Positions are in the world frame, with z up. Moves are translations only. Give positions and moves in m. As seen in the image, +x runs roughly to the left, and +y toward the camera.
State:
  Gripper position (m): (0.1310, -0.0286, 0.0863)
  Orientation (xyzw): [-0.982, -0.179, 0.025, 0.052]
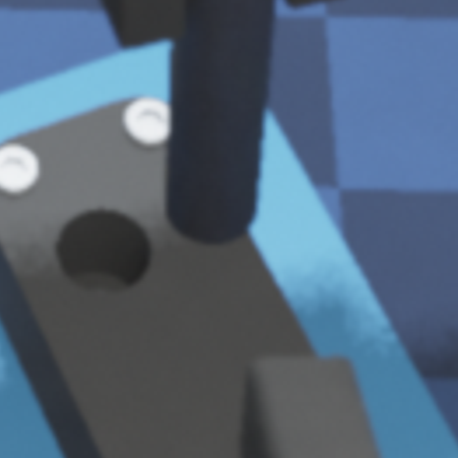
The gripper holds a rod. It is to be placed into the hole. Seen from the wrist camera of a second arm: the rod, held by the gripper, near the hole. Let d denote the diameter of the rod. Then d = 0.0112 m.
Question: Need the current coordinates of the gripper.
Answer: (0.1310, -0.0286, 0.0863)
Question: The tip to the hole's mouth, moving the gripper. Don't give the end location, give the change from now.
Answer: (0.0117, -0.0043, -0.0202)
